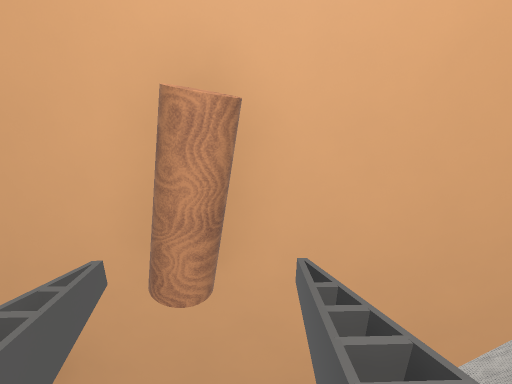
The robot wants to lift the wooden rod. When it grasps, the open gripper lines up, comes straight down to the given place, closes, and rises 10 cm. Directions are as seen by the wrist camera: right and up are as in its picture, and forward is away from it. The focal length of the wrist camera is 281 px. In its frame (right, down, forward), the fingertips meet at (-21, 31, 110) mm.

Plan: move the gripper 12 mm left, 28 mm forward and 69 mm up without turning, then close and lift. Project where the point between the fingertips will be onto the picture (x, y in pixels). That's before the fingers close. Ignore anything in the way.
(188, 113)

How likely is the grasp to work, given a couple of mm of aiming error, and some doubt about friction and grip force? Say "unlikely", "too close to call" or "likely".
likely

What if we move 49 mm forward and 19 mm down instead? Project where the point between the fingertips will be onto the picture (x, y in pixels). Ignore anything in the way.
(218, 280)

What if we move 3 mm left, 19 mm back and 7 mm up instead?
(180, 267)
